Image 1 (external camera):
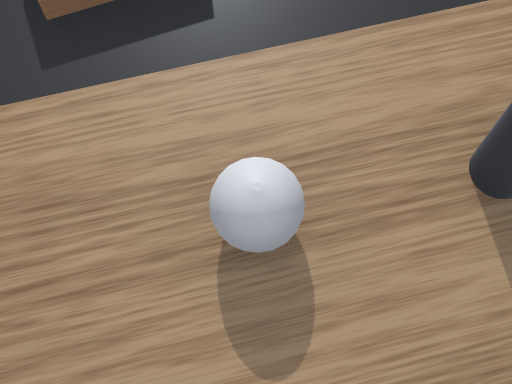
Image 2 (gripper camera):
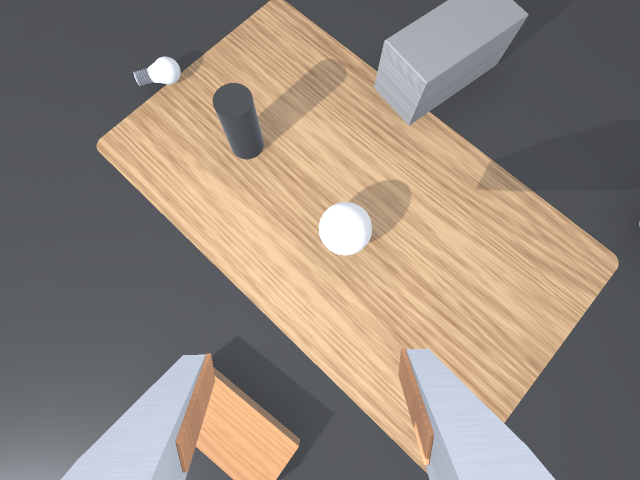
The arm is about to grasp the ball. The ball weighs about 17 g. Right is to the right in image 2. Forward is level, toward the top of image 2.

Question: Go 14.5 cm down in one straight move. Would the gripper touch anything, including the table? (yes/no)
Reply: yes
